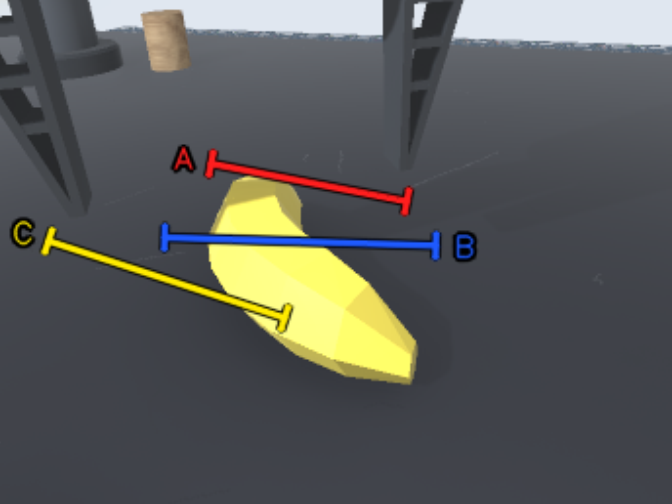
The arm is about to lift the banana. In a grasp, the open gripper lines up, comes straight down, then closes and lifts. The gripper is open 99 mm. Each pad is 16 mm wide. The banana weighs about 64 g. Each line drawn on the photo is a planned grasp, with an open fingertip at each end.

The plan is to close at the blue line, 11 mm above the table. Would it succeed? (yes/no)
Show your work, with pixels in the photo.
Open fingertips: (164, 237) and (435, 245)
Way in: clear.
The fingers overlap it by 18 mm from their tips.
Width at the pads: 34 mm
Once gripped, the pads press on it about 5° from head-on.
Weight: about 64 g
Center of mass: (279, 255), 17 mm horizontally from the middle of where it's gripped
The pads can hold that.
Answer: yes
